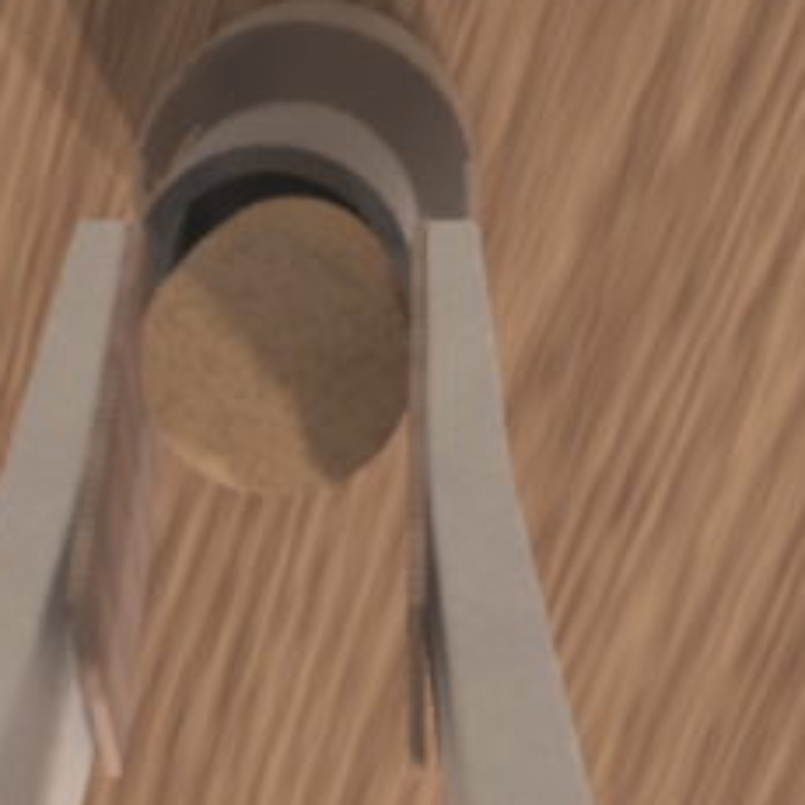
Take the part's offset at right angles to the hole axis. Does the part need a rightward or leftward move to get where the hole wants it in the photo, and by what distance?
Leftward, 2.5 mm

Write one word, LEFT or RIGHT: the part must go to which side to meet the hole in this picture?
LEFT
